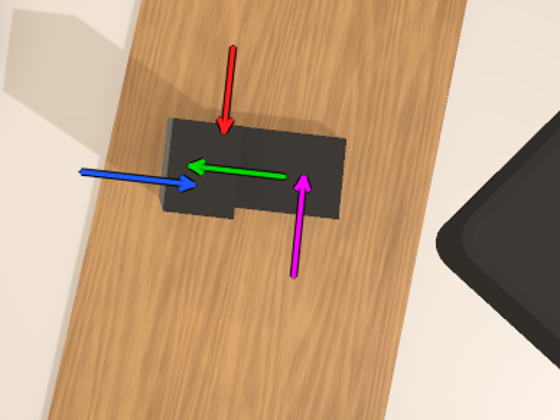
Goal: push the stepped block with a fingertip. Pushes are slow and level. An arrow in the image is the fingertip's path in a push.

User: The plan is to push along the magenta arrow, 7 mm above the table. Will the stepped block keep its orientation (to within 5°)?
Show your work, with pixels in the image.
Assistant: The push goes from (293, 275) to (303, 177).
In the image, it goes mostly up.
The center of mass is at (219, 166). Projected to the push's height, it's at (215, 164).
The push's line passes right of the center of mass.
Pushing up, right of the center of mass, turns it counterclockwise.
Answer: No.
